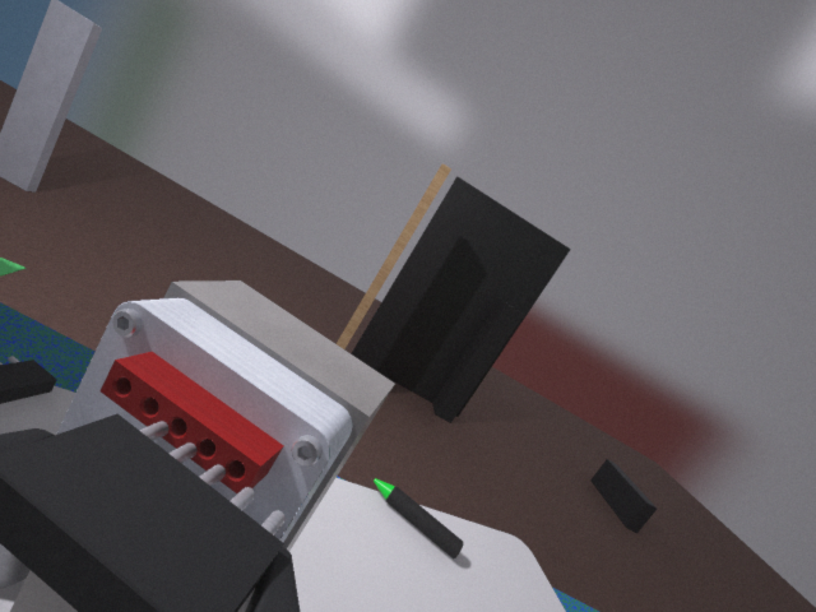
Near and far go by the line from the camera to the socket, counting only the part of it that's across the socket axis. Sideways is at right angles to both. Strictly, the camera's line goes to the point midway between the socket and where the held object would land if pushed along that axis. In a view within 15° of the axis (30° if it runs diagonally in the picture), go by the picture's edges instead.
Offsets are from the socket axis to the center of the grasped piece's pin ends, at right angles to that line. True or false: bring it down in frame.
False
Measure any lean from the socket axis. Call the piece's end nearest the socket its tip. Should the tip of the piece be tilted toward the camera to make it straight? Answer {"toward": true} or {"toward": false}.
{"toward": true}
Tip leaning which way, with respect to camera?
Away from the camera.
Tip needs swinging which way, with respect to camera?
Toward the camera.
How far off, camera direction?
3.7 mm too close to the camera.
